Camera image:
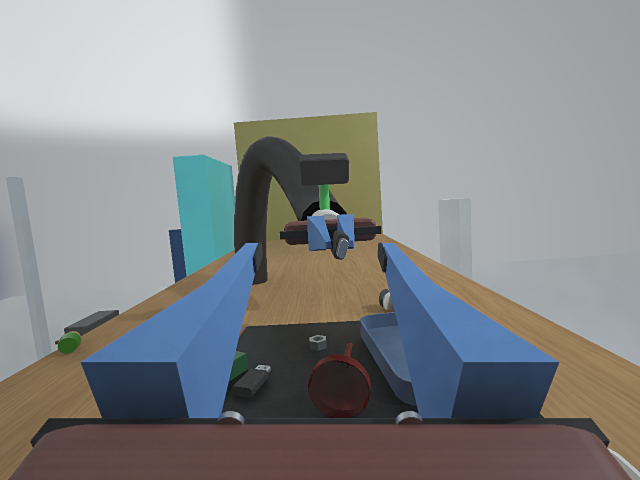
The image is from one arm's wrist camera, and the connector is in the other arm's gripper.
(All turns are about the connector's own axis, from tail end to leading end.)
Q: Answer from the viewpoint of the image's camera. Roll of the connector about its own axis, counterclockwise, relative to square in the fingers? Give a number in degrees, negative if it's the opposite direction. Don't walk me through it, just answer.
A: -16
